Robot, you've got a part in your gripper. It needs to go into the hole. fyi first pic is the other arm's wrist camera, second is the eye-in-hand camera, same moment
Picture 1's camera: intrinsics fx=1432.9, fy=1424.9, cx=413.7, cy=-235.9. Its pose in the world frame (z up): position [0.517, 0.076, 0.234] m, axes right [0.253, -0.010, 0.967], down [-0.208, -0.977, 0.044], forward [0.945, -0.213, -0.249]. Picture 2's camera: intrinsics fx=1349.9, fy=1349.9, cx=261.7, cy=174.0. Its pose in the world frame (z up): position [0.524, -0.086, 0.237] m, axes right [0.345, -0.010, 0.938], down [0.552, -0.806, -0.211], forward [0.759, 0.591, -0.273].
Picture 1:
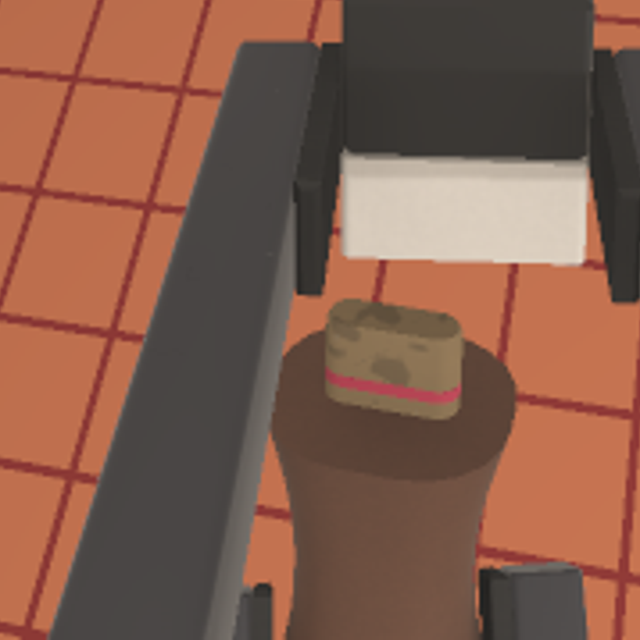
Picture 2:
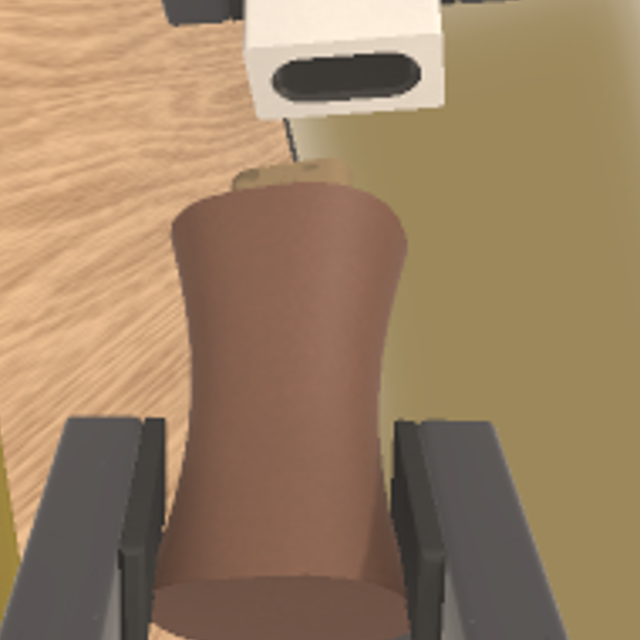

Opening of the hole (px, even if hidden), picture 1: [463, 223]
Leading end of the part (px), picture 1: [394, 318]
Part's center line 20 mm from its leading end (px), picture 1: [387, 499]
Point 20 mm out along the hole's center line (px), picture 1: [459, 417]
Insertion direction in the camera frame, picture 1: [0.01, -0.98, -0.22]
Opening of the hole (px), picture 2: [346, 78]
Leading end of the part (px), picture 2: [291, 174]
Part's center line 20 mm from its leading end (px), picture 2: [286, 346]
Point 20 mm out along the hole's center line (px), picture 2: [351, 233]
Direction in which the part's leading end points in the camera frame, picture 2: [0.03, -0.83, 0.56]
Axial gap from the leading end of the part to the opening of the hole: 11.0 mm
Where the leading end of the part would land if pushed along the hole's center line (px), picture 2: [291, 92]
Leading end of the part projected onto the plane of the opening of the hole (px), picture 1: [395, 211]
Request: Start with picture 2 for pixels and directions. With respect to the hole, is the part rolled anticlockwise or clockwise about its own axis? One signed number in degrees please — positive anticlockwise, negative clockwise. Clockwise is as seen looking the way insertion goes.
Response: 10
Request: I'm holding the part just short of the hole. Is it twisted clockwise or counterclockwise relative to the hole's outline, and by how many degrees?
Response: Counterclockwise, 10 degrees.
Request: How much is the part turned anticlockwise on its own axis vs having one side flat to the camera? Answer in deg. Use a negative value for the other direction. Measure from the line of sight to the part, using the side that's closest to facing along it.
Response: 18
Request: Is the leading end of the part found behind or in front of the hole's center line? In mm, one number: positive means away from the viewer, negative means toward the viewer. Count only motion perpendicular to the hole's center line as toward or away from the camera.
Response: 2.2
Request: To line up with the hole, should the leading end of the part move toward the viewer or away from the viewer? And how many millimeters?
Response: 2.2 mm toward
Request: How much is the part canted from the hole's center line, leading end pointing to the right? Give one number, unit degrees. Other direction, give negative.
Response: 1
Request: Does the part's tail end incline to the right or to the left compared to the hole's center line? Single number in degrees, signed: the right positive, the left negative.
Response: -1
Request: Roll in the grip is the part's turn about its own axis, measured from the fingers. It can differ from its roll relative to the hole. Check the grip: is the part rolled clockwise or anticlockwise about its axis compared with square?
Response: Anticlockwise
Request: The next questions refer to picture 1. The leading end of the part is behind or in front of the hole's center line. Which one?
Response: Behind
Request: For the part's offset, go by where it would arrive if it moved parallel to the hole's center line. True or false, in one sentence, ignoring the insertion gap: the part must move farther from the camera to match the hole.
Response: False, it must not move farther from the camera.
